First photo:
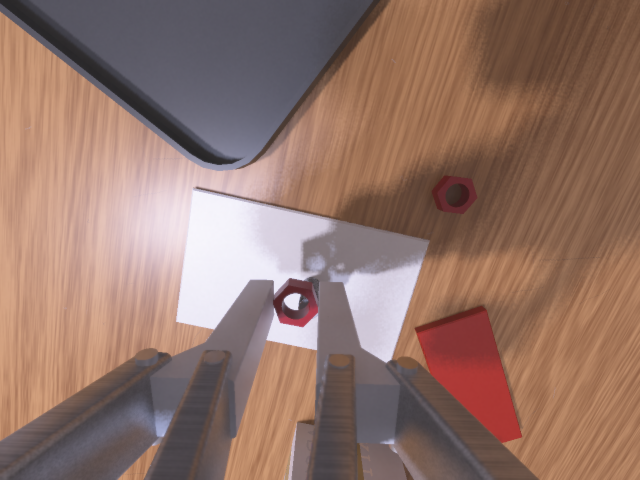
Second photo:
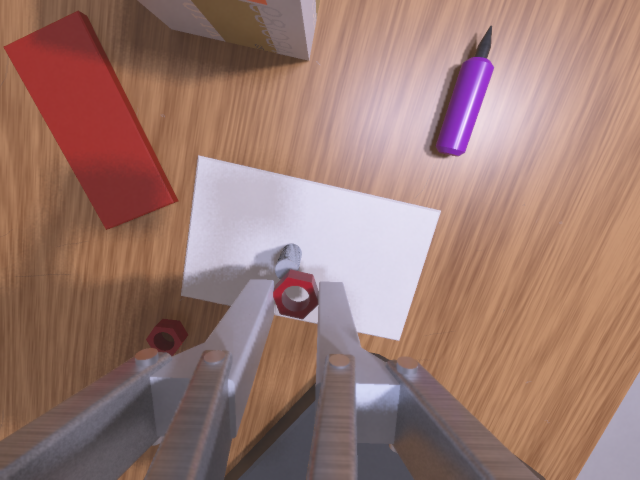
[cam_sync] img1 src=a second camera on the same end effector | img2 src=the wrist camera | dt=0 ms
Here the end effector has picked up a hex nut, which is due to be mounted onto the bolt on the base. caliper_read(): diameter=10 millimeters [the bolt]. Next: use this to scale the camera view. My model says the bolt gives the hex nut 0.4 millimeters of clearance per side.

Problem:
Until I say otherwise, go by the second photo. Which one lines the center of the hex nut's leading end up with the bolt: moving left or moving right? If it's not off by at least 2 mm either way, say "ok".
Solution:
left
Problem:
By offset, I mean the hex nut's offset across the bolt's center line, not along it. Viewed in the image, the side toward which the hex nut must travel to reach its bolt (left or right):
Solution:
Left
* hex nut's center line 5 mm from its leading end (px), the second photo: (296, 294)
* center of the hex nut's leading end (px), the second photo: (297, 289)
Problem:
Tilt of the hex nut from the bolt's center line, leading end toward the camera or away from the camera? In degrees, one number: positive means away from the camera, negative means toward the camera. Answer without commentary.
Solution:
-1.9
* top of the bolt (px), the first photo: (309, 309)
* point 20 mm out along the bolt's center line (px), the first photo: (307, 334)
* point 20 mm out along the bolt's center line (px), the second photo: (279, 290)
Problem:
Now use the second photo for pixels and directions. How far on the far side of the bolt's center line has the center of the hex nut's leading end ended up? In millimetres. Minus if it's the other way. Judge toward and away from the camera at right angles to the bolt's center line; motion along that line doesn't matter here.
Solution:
5.4
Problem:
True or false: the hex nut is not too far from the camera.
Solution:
False
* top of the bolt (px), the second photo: (286, 270)
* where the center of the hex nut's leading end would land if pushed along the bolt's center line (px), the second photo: (298, 286)
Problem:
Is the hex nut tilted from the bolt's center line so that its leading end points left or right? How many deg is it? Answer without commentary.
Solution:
1.7° right
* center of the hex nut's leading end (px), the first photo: (296, 297)
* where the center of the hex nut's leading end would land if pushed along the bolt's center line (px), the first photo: (297, 294)
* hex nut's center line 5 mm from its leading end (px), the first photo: (296, 302)
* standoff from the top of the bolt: 3.4 mm
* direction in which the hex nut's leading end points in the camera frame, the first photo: [-0.03, -0.23, 0.97]
